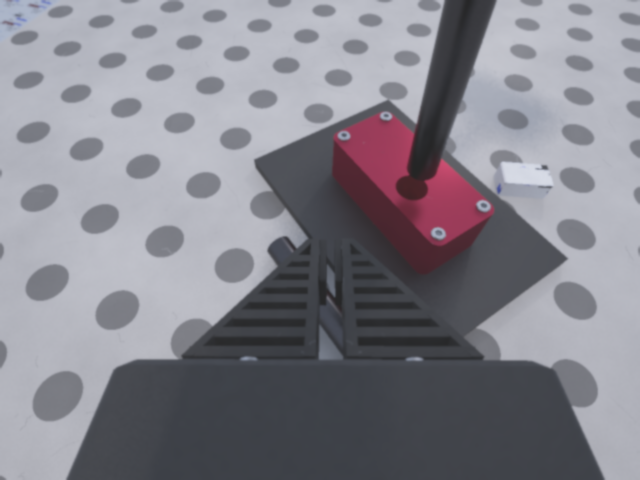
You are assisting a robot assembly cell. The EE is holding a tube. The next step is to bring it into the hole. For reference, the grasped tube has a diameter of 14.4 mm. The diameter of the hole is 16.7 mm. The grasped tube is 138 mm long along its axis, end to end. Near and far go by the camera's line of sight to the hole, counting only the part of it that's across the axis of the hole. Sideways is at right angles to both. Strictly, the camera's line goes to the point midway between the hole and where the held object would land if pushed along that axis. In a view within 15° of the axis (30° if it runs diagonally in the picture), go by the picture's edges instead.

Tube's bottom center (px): (422, 168)
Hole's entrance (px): (411, 187)
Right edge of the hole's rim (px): (427, 192)
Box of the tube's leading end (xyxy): [406, 156, 437, 180]
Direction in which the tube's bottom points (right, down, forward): [0.06, 0.44, 0.90]
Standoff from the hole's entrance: 15.9 mm
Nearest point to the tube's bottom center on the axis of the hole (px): (418, 165)
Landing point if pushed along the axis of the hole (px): (414, 189)
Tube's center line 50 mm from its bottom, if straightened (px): (454, 73)
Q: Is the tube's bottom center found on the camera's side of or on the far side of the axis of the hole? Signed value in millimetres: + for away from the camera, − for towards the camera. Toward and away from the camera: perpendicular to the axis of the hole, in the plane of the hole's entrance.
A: -0.9
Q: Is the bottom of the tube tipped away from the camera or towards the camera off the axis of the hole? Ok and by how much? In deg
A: Away, 7°
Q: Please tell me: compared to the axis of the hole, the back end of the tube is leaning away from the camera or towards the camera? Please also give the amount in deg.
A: Towards, 7°
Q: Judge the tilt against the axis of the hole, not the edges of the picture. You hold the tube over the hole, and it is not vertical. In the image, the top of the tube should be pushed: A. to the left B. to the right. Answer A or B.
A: B
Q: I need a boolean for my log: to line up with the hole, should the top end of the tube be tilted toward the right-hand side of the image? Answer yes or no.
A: yes
